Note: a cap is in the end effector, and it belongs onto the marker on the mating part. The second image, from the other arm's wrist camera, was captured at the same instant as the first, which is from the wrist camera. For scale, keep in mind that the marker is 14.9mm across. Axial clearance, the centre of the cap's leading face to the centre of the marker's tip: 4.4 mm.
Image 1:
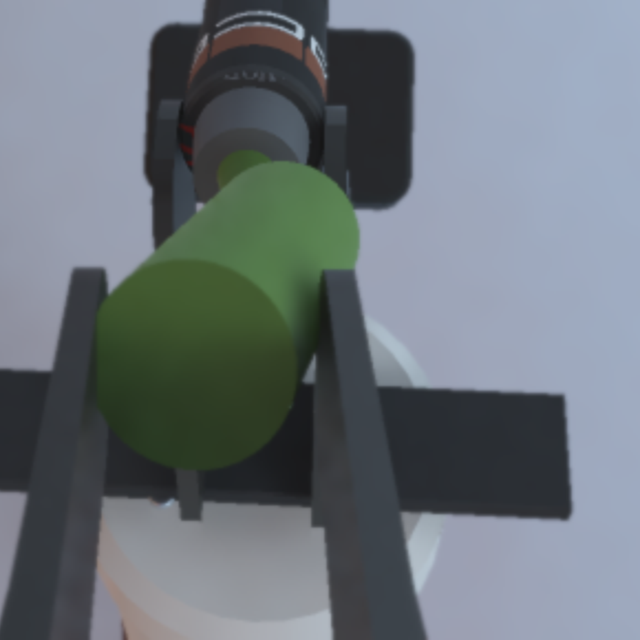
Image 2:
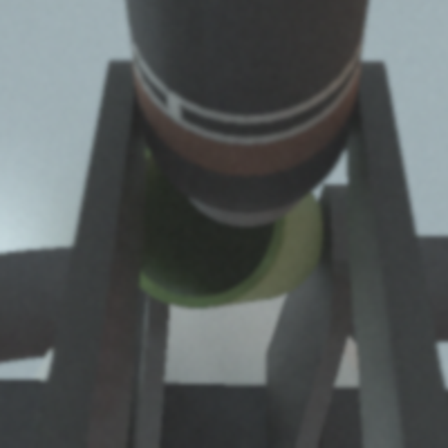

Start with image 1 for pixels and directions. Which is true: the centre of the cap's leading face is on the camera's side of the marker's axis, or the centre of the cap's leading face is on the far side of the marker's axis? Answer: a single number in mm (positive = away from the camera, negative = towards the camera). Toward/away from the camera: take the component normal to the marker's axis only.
1.5

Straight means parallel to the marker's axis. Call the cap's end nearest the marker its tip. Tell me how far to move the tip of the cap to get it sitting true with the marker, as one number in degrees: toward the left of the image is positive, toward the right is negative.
8°

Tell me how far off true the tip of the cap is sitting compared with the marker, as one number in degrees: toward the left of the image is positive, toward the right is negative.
-8°

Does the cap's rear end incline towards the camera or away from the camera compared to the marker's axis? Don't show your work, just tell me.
Towards
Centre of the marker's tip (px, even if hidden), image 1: (244, 203)
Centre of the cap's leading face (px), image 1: (283, 236)
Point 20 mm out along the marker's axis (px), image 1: (234, 291)
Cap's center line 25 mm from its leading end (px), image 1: (248, 284)
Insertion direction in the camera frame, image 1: [0.08, -0.38, 0.92]
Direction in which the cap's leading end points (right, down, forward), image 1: [0.19, -0.08, 0.98]
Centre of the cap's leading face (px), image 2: (197, 216)
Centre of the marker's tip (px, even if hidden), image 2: (246, 183)
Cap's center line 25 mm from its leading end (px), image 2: (229, 224)
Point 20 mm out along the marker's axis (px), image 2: (245, 250)
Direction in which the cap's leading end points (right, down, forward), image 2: [-0.13, -0.25, -0.96]
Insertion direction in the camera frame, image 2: [-0.01, -0.54, -0.84]
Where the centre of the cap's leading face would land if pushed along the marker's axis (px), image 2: (196, 201)
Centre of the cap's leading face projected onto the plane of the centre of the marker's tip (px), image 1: (284, 218)
